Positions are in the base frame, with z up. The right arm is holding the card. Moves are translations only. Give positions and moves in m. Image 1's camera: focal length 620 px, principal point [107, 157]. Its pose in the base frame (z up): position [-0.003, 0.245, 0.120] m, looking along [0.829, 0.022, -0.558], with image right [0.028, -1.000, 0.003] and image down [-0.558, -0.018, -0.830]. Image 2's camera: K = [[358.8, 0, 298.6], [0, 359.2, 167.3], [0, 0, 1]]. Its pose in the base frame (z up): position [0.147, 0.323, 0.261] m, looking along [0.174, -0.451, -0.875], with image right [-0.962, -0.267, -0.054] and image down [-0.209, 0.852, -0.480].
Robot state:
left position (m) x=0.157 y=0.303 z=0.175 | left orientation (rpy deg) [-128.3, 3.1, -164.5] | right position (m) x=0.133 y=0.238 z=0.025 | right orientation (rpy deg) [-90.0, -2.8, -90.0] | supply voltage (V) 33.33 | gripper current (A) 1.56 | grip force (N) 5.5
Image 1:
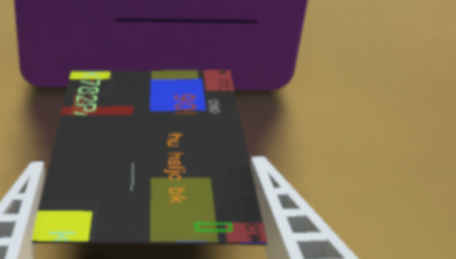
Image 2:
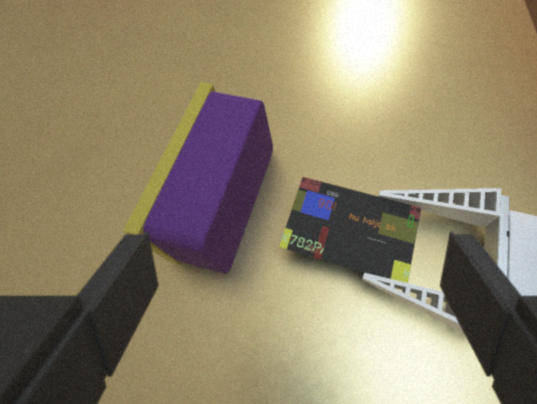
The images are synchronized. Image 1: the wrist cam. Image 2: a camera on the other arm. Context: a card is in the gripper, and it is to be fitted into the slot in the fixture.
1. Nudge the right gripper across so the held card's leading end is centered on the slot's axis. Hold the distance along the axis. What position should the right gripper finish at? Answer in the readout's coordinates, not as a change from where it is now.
x=0.133 y=0.223 z=0.030
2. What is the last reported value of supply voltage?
33.33 V
